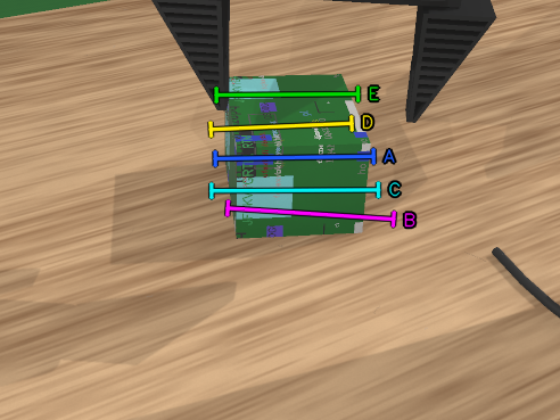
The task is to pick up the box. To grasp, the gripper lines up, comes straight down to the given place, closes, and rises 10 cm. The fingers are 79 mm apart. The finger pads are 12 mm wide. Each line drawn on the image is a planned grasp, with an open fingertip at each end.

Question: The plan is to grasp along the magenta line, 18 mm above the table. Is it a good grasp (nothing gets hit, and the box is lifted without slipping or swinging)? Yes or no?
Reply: No
